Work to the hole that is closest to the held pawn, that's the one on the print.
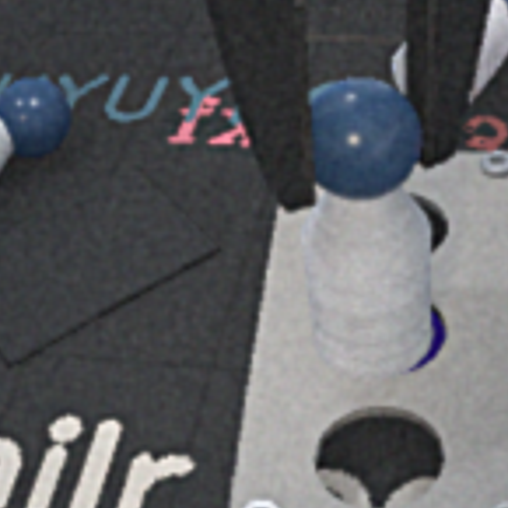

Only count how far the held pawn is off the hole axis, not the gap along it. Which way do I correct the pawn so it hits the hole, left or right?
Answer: right
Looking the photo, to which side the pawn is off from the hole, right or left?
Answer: Left
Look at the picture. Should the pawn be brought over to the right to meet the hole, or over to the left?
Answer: right
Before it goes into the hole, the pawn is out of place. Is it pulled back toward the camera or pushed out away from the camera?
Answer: Pulled back
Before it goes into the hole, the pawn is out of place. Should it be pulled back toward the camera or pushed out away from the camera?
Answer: Pushed out
